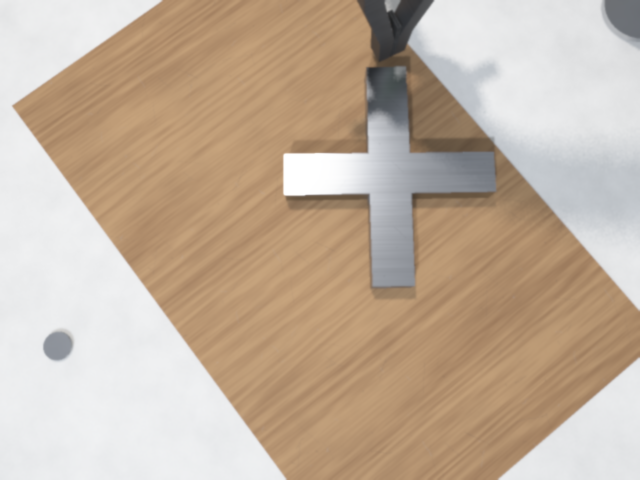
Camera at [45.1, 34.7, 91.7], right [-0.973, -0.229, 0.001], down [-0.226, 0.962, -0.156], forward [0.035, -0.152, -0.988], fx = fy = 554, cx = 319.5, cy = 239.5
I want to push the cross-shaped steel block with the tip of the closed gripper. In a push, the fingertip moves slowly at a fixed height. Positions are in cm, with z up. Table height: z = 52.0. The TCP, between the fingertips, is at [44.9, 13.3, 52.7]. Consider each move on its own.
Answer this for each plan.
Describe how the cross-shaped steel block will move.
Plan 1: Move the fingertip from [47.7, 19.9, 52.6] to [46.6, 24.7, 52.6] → It slides, and turns counterclockwise by about 20° (seen from above).
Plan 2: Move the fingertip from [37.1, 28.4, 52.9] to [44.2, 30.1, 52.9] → It slides, and turns clockwise by about 35° (seen from above).
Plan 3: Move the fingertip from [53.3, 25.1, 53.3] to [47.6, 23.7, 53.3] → It slides along with almost no turn.
